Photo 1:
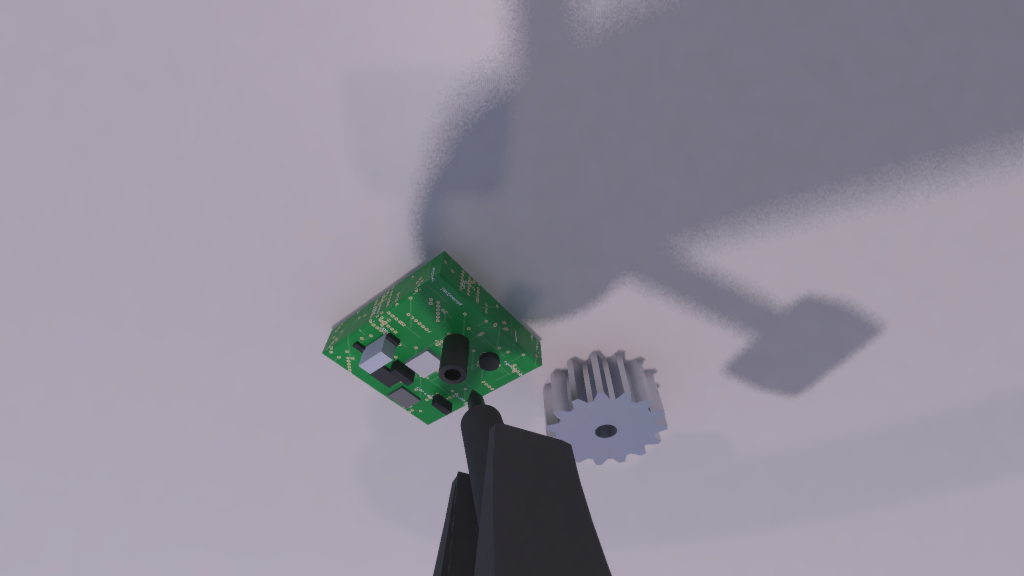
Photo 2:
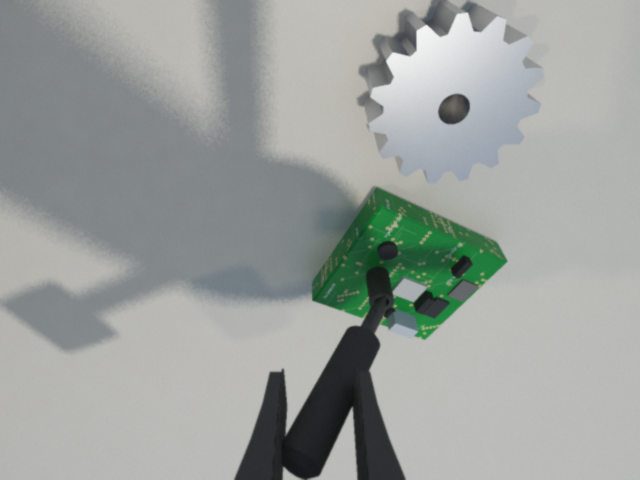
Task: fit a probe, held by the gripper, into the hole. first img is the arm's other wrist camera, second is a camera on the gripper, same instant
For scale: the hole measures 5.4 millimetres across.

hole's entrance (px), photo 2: [381, 302]
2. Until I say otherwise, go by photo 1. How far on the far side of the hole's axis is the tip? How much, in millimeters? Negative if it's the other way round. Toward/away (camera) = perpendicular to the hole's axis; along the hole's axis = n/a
2.3
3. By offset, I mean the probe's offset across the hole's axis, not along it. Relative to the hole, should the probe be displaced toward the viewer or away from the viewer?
Toward the viewer
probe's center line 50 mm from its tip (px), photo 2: [319, 423]
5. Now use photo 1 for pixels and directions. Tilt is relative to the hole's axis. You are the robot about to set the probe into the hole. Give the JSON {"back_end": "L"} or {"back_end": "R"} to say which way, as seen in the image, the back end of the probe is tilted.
{"back_end": "R"}
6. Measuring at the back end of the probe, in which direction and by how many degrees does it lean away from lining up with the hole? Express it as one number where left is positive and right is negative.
-7.9°
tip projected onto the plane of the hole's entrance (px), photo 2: [384, 288]
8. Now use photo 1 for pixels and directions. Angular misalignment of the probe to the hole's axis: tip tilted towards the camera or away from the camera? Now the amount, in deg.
away, 25.7°
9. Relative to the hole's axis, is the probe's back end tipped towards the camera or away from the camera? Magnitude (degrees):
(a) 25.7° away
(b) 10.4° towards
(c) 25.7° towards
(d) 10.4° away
c
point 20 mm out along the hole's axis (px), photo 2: [389, 348]
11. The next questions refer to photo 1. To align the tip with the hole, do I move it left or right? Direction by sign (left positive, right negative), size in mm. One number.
6.8
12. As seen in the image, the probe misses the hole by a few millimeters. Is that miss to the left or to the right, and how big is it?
To the right, 6.8 mm
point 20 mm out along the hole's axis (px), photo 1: [445, 428]
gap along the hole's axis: 3.6 mm
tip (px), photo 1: [472, 390]
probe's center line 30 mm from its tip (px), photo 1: [486, 442]
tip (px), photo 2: [385, 295]
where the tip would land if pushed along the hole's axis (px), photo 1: [473, 381]
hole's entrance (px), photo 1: [452, 374]
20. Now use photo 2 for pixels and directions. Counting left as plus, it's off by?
-1.7 mm
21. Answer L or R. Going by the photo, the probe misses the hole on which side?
R
